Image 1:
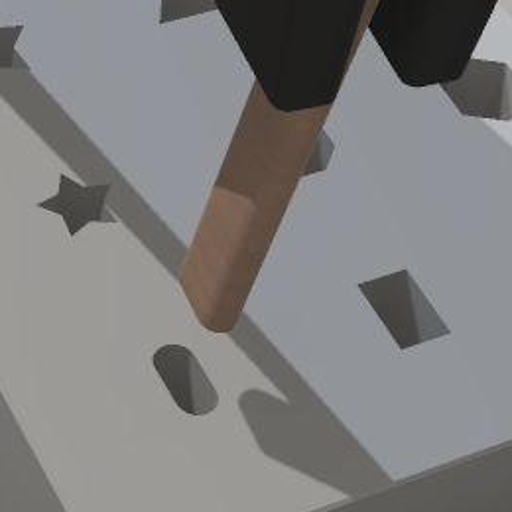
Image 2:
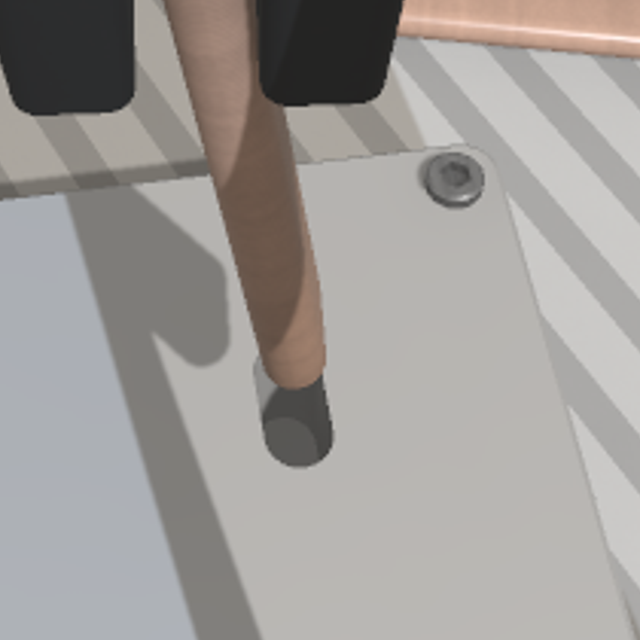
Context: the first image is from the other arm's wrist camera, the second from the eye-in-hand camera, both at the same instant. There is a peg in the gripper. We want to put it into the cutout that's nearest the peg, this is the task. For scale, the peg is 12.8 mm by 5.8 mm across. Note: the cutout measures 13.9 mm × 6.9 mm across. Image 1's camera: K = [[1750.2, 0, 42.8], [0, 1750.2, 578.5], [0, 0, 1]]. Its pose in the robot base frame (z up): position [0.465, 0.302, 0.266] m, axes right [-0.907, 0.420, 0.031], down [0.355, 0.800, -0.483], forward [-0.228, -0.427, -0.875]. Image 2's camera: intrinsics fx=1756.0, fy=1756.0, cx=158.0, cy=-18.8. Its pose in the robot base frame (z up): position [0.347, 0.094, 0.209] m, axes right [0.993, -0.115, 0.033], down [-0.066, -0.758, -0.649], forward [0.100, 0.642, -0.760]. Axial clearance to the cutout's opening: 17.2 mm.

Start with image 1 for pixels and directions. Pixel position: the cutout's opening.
(185, 379)
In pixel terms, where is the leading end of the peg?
(206, 301)
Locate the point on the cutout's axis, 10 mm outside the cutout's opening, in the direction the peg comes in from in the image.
(196, 338)
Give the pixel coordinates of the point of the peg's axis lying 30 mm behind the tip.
(271, 143)
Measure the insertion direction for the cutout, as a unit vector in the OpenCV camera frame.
[-0.10, 0.51, 0.86]
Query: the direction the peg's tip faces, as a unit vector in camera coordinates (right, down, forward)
[-0.21, 0.56, 0.80]
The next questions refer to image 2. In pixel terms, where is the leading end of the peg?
(292, 325)
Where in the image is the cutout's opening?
(292, 402)
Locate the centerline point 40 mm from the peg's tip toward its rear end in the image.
(233, 78)
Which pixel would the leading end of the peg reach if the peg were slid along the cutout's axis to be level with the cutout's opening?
(288, 410)
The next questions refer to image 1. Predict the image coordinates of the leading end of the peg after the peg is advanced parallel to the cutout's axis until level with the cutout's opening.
(186, 374)
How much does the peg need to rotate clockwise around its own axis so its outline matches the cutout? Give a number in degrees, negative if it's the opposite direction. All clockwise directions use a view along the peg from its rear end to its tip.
-5.7
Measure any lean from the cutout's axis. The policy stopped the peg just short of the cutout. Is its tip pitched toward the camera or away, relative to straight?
Its tip is pitched toward the camera.
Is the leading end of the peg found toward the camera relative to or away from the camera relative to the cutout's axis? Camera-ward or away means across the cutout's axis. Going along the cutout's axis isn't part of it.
away
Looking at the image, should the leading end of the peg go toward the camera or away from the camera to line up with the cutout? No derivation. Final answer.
toward
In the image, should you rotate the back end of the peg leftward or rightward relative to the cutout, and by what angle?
Leftward, 5.3°
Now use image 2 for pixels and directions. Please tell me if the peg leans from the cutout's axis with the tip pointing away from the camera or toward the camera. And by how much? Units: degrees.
away, 2.2°
